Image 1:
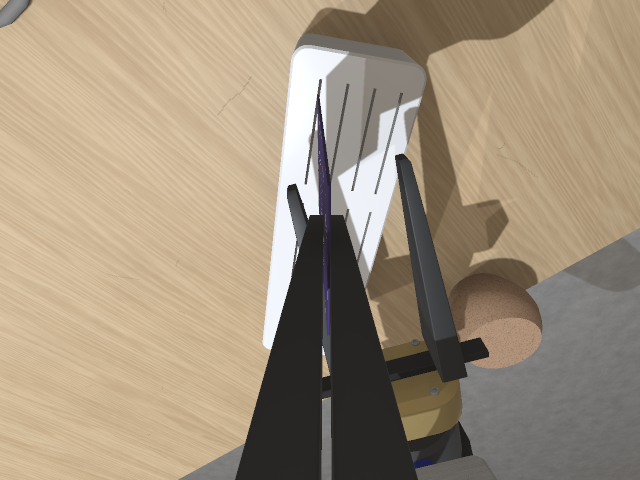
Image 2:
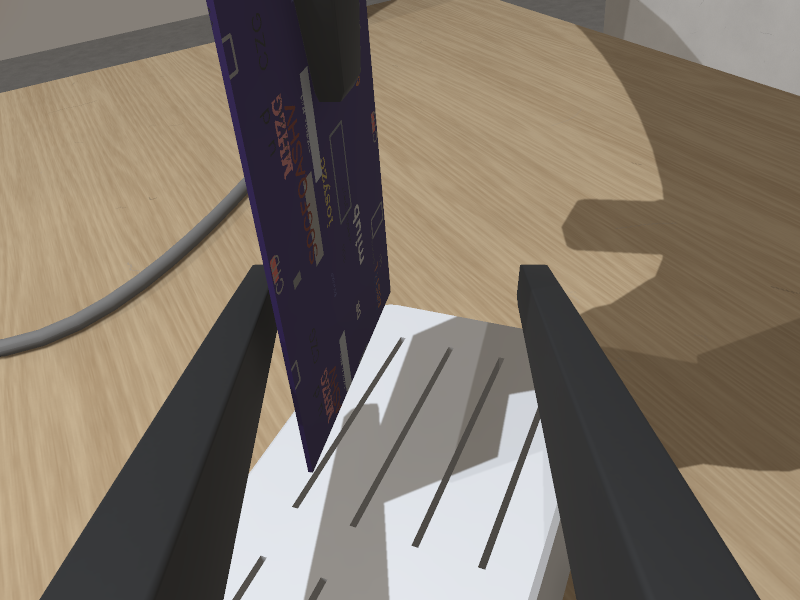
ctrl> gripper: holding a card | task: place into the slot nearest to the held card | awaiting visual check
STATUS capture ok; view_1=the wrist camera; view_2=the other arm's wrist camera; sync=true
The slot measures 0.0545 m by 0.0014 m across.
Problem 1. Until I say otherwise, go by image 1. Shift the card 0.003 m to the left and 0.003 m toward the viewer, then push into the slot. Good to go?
Not yet. Swing the card's rear end 2.2° to the left, pivoting on its leading end. Roll it 9.2° clockwise, as seen from its rear end. Then make that move, and push it straight in.
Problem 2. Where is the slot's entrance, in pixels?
[312, 135]
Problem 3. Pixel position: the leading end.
[318, 154]
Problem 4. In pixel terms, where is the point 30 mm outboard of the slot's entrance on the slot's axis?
[311, 159]
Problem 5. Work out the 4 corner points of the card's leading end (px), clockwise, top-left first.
[317, 98], [319, 98], [320, 201], [318, 201]
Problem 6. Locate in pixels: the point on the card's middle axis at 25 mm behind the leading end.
[320, 177]
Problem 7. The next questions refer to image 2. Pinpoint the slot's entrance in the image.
[355, 412]
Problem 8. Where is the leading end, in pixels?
[355, 369]
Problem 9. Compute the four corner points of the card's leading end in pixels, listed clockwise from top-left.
[385, 295], [389, 296], [315, 467], [311, 466]
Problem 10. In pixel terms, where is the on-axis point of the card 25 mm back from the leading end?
[342, 271]
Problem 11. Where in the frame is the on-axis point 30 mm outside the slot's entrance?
[335, 307]
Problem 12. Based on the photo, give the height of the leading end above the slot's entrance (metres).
0.016
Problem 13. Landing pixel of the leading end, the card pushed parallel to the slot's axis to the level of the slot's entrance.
[365, 424]
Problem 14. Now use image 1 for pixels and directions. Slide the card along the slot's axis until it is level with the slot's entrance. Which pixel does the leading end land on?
[319, 142]
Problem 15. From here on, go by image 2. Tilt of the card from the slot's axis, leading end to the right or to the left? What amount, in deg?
1.9° left
